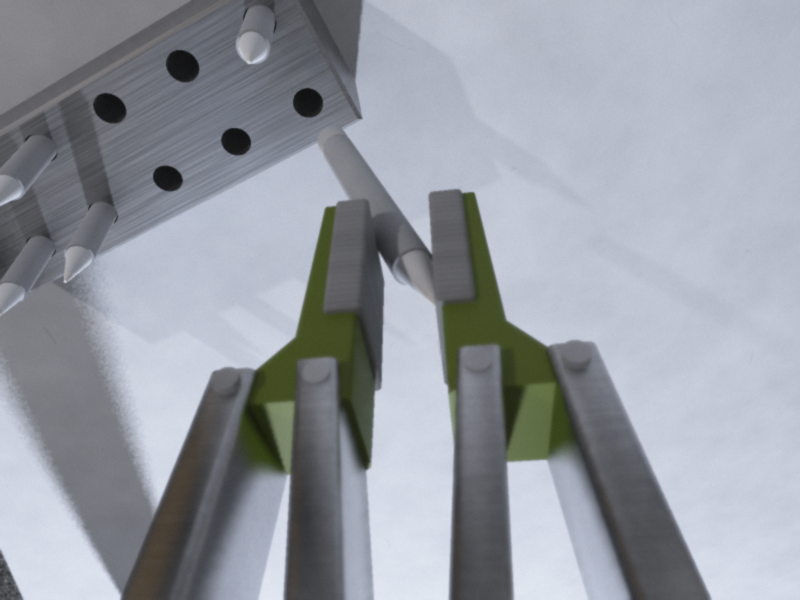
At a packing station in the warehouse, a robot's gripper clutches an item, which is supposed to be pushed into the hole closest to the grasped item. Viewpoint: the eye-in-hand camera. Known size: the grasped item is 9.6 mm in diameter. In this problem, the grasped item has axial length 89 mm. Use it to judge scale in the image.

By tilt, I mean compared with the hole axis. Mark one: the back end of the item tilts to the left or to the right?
right
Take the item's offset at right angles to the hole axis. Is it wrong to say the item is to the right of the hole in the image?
No
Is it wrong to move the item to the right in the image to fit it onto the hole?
Yes
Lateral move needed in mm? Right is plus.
-7 mm
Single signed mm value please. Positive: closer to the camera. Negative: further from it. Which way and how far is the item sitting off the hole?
1
